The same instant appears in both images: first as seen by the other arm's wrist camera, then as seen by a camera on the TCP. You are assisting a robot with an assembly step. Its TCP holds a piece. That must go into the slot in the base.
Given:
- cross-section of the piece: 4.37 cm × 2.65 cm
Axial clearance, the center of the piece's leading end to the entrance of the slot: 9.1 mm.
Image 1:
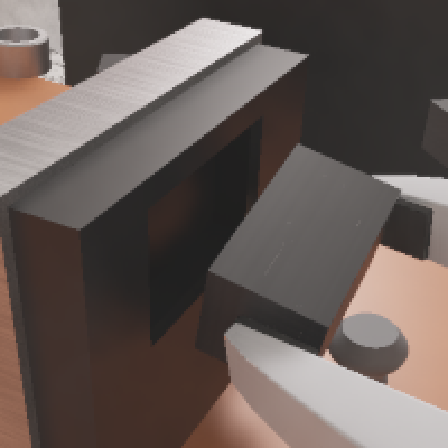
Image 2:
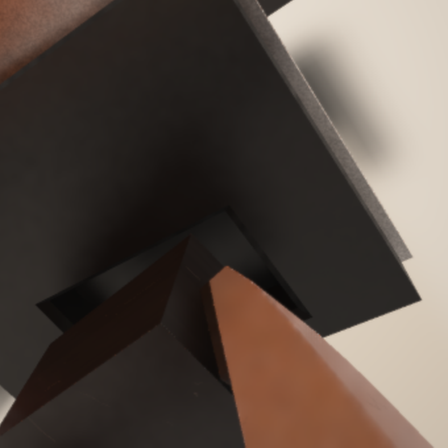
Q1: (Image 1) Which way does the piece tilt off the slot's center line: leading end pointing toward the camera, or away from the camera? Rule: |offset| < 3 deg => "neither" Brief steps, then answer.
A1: If it were straight, the piece would be seen about 70° from end-on
It's seen about 79° from end-on
Its rear end leans 79 - 70 = 9° away from the camera, so its leading end points toward the camera
So: toward

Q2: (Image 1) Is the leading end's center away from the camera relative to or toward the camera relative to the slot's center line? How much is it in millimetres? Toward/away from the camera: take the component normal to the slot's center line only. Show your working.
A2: Image 1: leading end at (246, 243), slot at (209, 225)
Image 2: leading end at (160, 339), slot at (169, 310)
Let g be the gap along the axis, d the offset away from image 1's camera, and s the offset downward in image 1
s ≈ 1.4 mm
In image 1 it looks 8.9 mm out along the axis: 0.92 g + 0.39 d = 8.9
In image 2 it looks -1.4 mm across the axis (right is positive): -1.0 d - 0.05 s = -1.4
Solving: g = 9.1 mm, d = 1.3 mm
So: 1.3 mm away

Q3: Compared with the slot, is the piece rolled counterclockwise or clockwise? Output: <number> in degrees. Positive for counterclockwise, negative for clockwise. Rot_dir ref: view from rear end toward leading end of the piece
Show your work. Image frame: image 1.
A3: Across its leading end, its midline runs from (200, 311) to (286, 185)
Matched to the slot, that would run from (204, 296) to (282, 200)
So it's rolled about 12° counterclockwise
So: 12

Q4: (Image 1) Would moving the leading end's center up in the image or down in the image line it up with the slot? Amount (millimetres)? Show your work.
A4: Leading end at (246, 243), slot at (209, 225)
Gap along the axis ≈ 9.1 mm
Pushed straight in, it lands at (210, 232)
Its miss has a component of 6.2 px down in the image
Scale that way ≈ 4.5 px/mm
Offset = 6.2 / 4.5 = 1.4 mm
So: 1.4 mm up

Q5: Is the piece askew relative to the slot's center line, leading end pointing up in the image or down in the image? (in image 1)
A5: up

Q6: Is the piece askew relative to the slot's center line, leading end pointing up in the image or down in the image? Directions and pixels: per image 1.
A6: up
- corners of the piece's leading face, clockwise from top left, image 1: (297, 143), (276, 223), (194, 347), (207, 270)
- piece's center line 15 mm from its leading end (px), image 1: (308, 272)
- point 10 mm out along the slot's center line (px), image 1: (250, 238)
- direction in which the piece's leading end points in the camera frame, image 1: [-0.89, -0.42, 0.14]
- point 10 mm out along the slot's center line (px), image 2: (166, 347)
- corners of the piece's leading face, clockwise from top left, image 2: (50, 343), (191, 233), (290, 333), (134, 426)
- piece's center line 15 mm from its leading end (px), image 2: (141, 397)
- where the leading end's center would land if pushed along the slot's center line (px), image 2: (163, 305)
